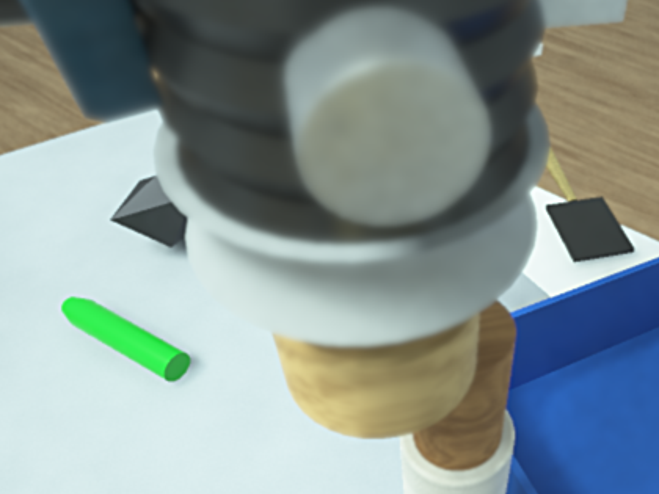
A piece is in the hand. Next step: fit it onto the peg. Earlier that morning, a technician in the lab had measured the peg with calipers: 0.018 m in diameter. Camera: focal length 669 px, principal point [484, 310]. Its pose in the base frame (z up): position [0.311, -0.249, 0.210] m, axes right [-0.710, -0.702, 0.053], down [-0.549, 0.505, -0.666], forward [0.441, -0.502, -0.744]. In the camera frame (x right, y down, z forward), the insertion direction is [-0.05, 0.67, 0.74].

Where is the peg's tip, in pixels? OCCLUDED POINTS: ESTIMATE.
[461, 328]

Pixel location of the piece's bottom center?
[381, 358]

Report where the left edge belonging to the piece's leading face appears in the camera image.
[285, 361]

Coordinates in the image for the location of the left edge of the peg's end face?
[406, 330]

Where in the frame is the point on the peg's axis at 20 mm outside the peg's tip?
[465, 237]

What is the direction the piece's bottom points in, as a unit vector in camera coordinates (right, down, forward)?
[-0.05, 0.67, 0.74]

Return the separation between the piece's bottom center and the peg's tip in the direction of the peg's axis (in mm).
2.1 mm

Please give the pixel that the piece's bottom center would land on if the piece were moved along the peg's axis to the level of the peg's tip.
[382, 366]

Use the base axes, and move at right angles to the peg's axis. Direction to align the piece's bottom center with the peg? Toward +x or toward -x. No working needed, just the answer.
-x

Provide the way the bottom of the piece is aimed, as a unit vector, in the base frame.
[0.00, 0.00, -1.00]

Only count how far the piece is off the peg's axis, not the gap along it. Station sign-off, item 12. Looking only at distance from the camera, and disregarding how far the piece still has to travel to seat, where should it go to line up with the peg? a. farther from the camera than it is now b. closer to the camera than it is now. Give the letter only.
a

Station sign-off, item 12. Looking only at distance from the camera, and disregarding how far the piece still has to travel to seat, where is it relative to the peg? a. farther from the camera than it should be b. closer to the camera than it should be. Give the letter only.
b

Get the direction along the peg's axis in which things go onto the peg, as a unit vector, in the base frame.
[0.00, 0.00, -1.00]

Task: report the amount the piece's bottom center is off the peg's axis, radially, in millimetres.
14.7 mm
